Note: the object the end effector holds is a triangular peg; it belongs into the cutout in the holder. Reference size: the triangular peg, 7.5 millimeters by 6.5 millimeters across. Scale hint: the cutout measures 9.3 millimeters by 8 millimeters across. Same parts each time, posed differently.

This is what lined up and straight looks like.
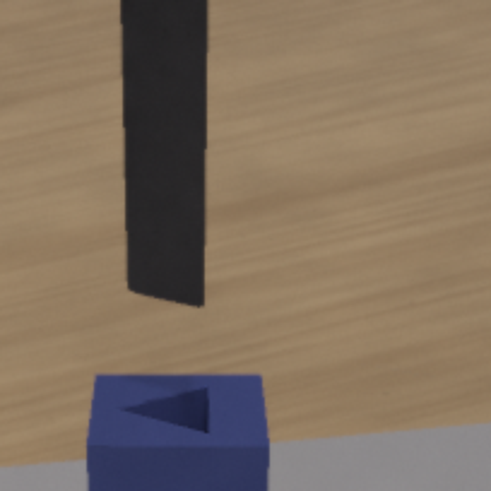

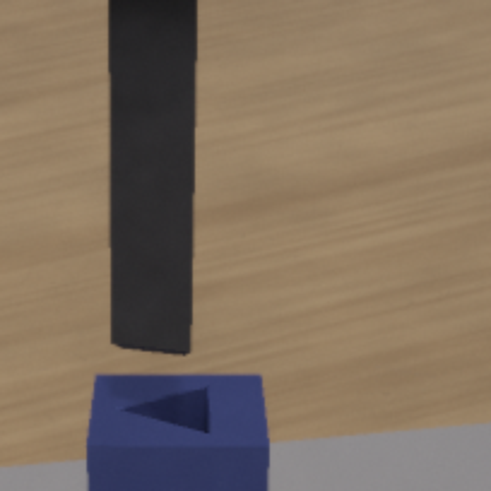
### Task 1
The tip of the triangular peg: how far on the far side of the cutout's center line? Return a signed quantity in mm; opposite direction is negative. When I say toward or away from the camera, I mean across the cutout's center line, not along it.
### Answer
-1
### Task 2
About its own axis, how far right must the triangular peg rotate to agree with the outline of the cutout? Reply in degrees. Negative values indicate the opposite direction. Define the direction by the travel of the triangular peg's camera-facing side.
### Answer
-7
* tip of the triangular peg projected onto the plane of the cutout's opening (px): [161, 413]

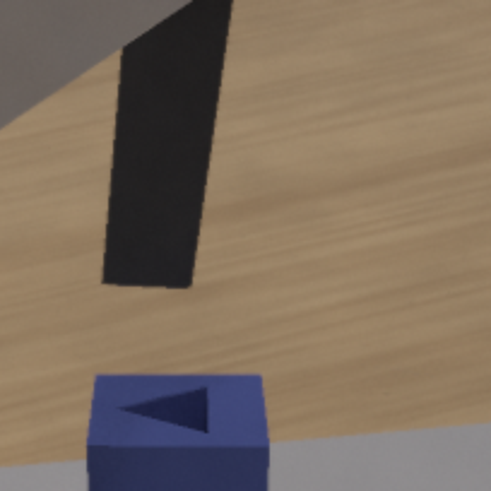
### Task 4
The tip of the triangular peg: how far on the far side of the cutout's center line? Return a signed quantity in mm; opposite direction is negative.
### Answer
0
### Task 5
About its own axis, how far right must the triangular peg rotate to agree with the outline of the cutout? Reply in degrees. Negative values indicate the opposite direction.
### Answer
-36
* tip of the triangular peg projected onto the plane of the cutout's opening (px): [146, 409]

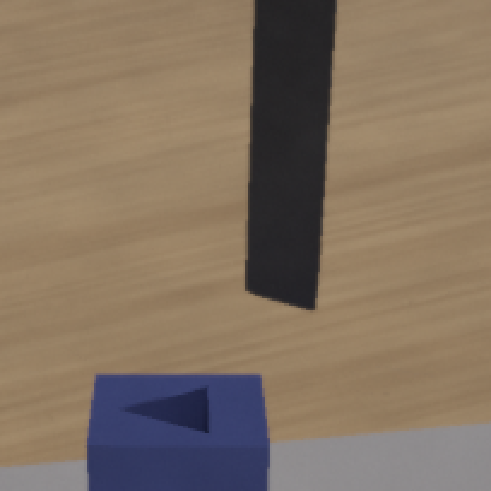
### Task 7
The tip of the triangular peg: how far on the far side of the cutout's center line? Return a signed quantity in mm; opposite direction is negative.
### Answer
6
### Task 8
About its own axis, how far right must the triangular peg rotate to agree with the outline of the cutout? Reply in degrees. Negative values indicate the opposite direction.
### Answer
7
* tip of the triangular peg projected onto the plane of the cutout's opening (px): [288, 380]

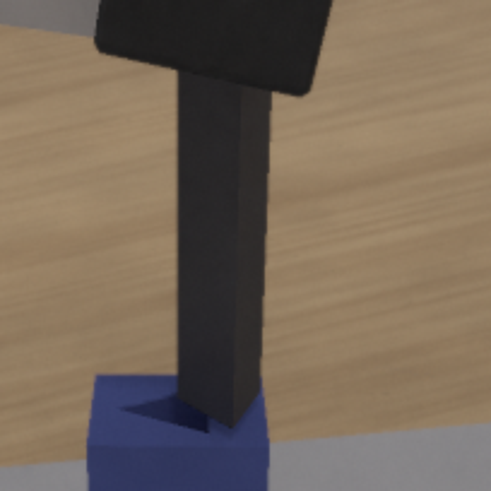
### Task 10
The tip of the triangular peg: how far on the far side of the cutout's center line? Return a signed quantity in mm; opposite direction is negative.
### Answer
-2
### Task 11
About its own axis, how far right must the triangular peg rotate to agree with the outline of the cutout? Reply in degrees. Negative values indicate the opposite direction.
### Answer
21
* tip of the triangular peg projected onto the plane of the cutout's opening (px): [223, 420]

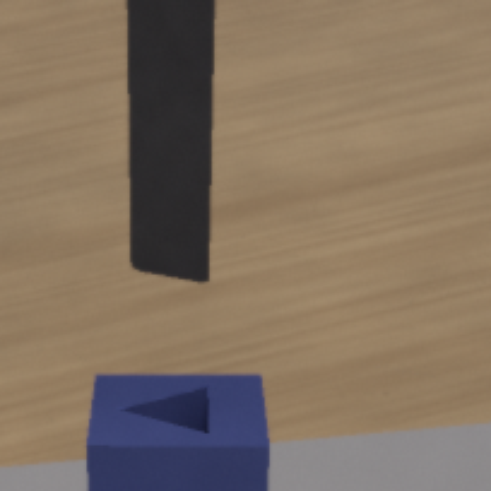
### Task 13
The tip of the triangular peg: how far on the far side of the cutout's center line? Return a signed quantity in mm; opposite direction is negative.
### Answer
4
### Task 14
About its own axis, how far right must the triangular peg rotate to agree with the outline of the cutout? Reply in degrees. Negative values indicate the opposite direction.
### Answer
-4
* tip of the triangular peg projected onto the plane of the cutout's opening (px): [180, 388]

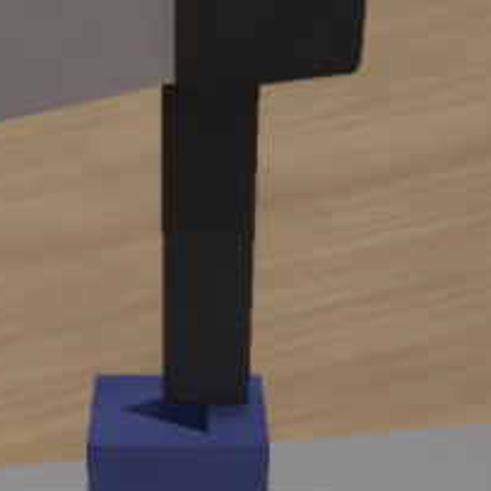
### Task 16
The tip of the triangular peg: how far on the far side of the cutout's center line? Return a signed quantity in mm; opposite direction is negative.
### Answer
0
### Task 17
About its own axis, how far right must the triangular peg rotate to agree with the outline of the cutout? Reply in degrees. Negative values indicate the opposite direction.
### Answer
-27
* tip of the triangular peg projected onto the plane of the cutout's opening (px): [206, 409]

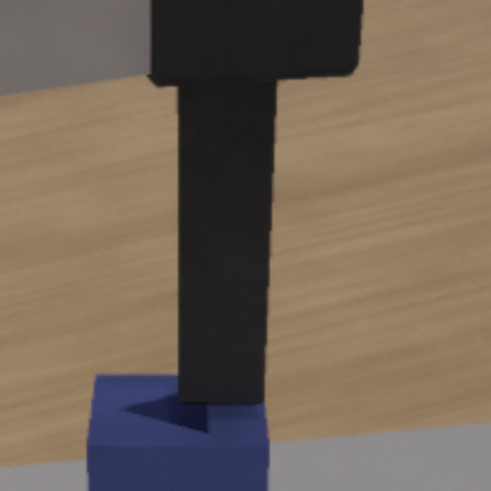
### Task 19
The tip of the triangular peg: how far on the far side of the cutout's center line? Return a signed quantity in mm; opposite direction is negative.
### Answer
-1
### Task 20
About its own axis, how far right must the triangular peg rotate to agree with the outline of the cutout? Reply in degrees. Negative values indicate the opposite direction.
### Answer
-29
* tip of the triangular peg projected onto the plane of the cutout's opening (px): [220, 413]
